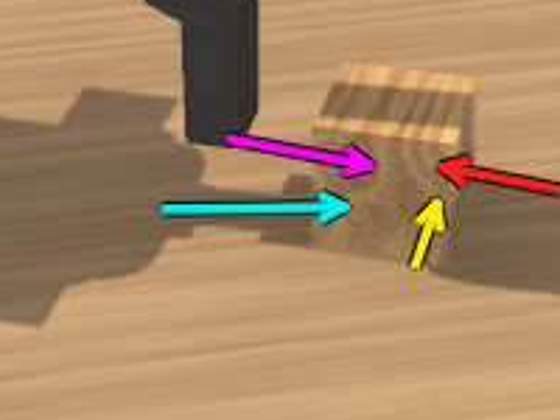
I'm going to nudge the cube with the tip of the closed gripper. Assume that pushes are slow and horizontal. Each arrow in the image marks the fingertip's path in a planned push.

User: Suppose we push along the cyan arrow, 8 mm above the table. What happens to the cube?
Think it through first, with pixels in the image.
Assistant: The push goes from (164, 209) to (344, 206).
In the image, it goes mostly right.
The center of mass is at (395, 162). Projected to the push's height, it's at (394, 184).
The push's line passes below the center of mass.
Pushing right, below the center of mass, turns it counterclockwise.
Answer: It slides, and turns counterclockwise by about 15° (seen from above).
